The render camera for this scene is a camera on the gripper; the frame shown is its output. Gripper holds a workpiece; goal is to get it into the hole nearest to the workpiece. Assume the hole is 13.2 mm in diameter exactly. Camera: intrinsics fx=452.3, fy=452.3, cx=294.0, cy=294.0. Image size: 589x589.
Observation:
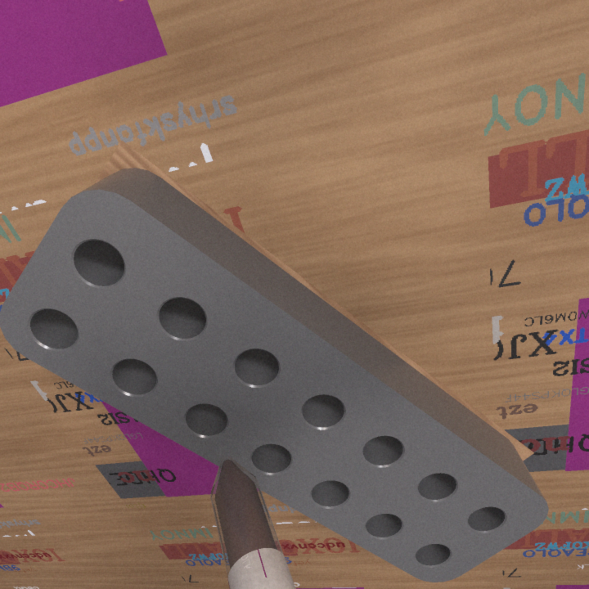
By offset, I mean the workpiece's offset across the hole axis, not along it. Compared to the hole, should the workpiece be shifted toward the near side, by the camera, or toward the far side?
Toward the near side, 1.0 mm.
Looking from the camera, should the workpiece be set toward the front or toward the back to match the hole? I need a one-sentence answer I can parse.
It should be set toward the front.
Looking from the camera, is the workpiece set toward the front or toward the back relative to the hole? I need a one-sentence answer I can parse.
It is set toward the back.
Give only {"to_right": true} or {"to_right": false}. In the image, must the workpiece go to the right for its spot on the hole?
{"to_right": true}
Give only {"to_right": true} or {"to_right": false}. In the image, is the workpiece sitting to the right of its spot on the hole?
{"to_right": false}
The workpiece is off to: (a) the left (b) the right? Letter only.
a
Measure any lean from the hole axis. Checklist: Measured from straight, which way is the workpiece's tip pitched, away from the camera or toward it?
The tip is pitched 7.5° away from the camera.
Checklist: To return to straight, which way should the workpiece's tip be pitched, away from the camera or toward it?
The tip should be pitched 7.5° toward the camera.
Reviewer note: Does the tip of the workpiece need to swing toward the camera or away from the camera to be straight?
The tip needs to swing 7.5° toward the camera.
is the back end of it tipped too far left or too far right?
right
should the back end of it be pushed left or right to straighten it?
left
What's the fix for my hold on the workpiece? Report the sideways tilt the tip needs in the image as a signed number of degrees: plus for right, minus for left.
17.8°
